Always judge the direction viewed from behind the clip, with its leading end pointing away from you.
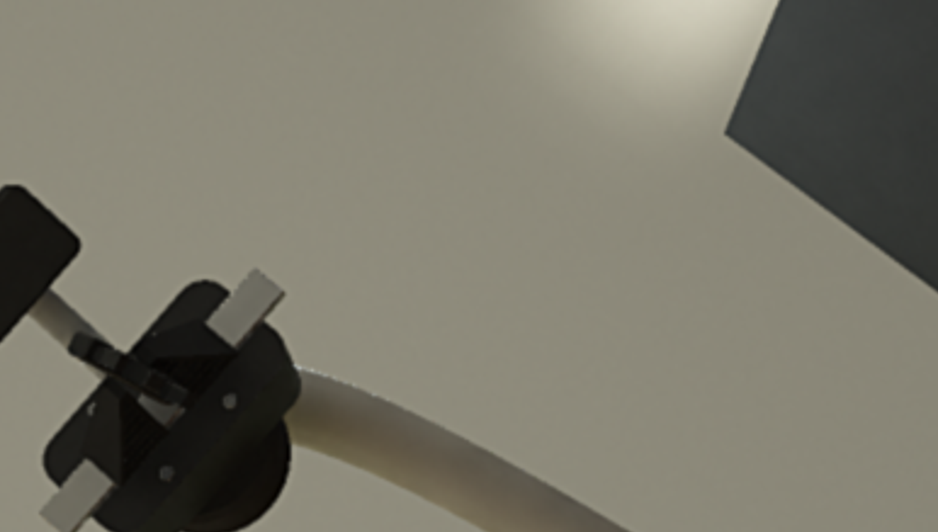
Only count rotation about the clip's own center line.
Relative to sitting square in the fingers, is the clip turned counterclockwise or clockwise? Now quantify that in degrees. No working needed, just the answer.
clockwise, 12°

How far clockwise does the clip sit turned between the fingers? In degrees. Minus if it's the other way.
12
